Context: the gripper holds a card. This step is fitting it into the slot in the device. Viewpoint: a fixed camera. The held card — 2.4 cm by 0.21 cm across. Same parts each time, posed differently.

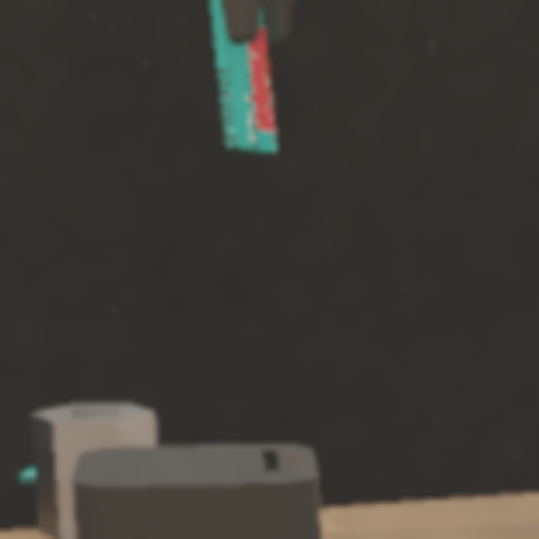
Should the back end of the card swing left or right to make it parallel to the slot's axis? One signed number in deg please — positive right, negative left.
2

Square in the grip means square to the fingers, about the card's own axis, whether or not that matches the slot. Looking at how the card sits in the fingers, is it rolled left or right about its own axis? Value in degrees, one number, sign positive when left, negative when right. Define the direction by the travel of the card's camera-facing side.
4

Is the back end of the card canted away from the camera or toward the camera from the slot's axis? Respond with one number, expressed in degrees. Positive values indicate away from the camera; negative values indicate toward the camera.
8
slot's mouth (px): x=270, y=459
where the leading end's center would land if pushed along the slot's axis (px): x=271, y=463

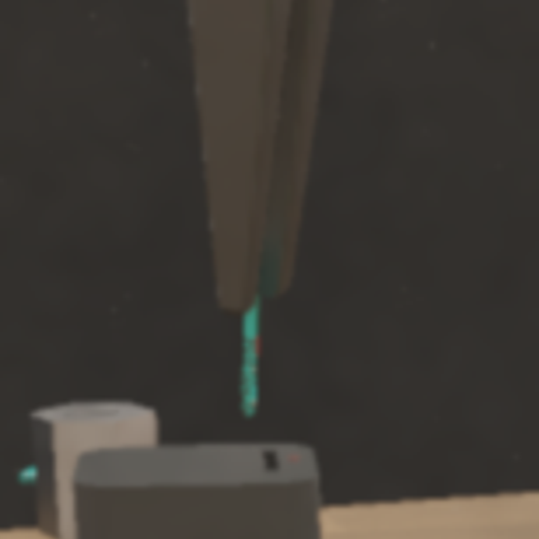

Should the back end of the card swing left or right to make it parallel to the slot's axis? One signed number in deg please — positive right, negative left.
-5

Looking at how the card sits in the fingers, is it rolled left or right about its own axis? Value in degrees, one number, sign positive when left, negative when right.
-20

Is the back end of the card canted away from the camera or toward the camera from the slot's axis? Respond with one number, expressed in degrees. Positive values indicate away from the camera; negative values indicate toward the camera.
-8
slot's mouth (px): x=270, y=459
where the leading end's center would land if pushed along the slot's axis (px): x=253, y=460

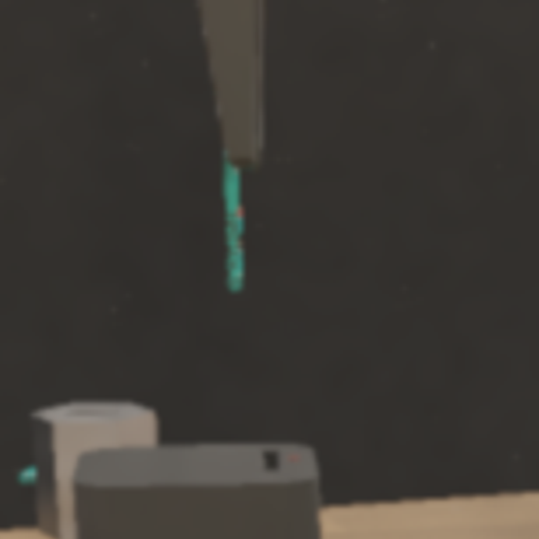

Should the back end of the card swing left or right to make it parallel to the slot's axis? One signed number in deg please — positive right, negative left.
-1

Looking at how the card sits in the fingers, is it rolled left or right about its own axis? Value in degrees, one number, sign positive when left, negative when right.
-2

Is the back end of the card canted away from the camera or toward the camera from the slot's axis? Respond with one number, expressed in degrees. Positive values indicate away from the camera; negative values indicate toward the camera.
-10
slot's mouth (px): x=270, y=459
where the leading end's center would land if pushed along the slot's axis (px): x=247, y=463

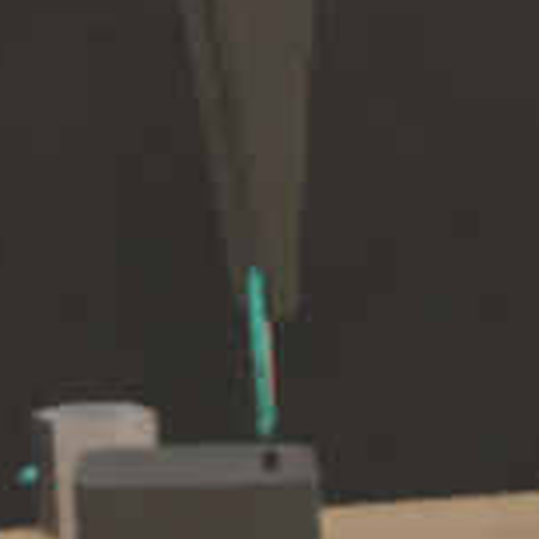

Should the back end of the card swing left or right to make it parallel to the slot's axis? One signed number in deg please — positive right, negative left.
0

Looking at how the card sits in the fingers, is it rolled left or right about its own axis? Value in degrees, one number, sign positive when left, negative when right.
18

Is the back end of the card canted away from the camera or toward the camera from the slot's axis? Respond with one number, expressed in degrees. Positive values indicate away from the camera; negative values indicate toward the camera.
0
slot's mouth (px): x=270, y=459
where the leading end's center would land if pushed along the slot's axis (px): x=269, y=456

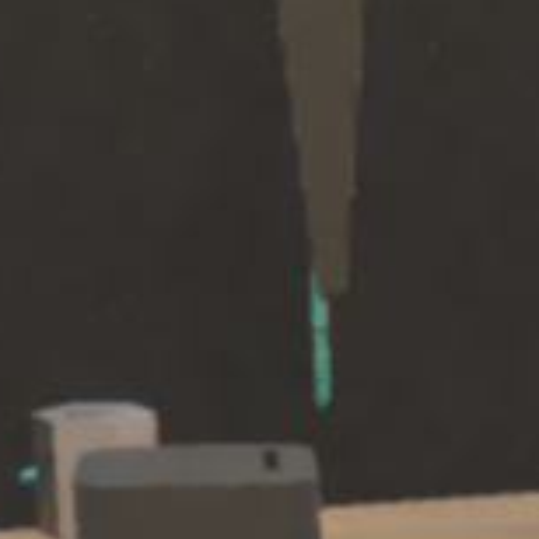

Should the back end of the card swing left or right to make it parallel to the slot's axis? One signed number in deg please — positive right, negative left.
-2

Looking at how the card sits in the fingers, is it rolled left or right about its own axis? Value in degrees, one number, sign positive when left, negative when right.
0
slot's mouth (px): x=270, y=459
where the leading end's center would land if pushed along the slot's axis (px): x=326, y=452

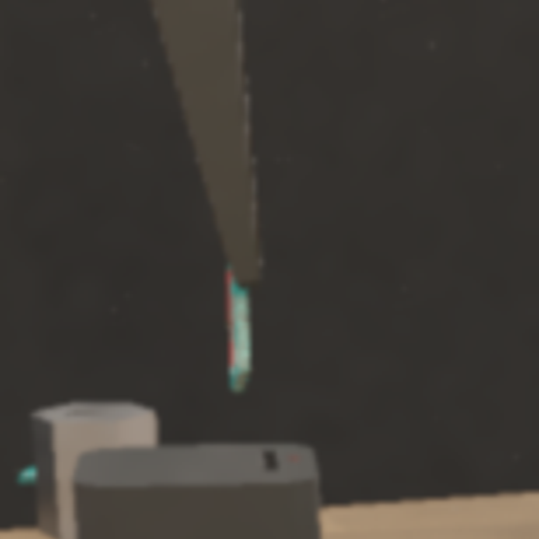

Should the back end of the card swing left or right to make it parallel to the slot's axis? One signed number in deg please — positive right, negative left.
-1

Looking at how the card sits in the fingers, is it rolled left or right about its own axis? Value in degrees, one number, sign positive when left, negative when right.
-5

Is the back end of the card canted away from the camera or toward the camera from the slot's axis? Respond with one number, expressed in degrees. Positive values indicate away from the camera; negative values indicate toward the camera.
19
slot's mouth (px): x=270, y=459
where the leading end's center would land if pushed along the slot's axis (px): x=245, y=449

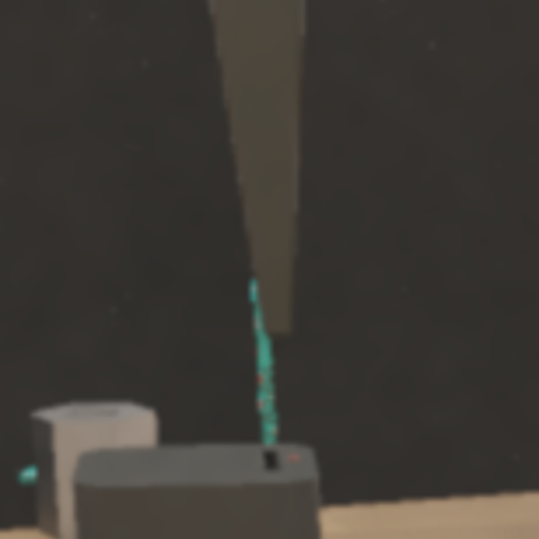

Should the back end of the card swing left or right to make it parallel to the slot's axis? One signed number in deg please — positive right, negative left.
0

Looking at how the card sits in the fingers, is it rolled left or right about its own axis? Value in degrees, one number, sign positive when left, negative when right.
0

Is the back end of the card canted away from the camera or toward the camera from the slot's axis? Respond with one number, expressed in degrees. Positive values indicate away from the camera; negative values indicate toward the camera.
0
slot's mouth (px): x=270, y=459
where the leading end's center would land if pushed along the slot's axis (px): x=270, y=459

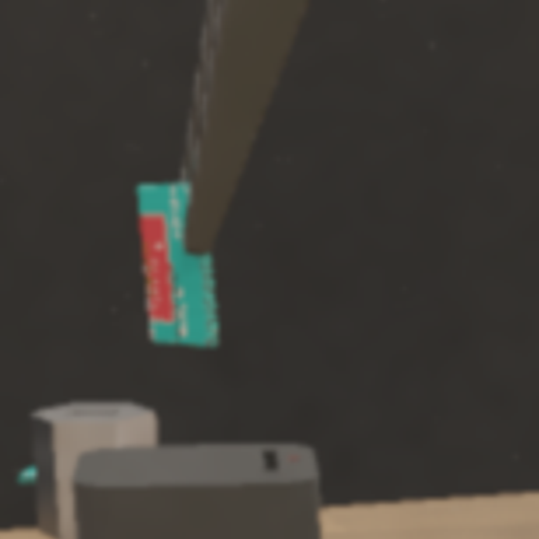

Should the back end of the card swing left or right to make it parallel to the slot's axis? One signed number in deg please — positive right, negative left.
1

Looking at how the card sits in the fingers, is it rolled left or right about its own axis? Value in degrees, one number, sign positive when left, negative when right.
-25

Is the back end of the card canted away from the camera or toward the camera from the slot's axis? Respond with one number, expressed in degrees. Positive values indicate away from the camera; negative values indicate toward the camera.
3
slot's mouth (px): x=270, y=459
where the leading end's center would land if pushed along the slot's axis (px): x=192, y=471
